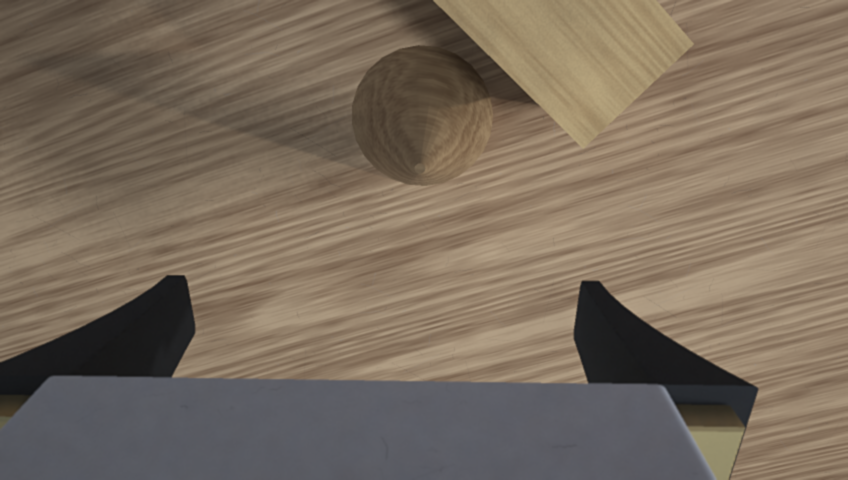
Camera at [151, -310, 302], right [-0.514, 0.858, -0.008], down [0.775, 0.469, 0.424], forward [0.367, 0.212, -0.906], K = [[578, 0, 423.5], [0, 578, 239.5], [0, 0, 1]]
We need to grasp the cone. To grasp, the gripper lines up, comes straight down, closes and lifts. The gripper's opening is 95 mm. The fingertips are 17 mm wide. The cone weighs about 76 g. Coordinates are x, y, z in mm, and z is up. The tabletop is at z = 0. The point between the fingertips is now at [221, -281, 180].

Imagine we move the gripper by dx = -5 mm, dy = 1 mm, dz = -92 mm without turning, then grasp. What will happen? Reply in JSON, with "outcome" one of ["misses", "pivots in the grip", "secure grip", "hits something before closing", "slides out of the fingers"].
{"outcome": "misses"}

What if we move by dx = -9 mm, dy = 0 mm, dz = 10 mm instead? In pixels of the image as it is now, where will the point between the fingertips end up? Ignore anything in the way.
[400, 299]

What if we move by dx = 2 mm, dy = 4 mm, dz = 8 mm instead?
[393, 339]

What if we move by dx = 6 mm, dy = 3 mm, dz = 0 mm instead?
[383, 329]

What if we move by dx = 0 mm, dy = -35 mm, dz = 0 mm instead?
[253, 239]

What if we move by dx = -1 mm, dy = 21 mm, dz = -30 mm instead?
[455, 281]

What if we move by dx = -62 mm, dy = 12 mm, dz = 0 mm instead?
[576, 115]

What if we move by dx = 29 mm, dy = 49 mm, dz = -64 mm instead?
[469, 330]
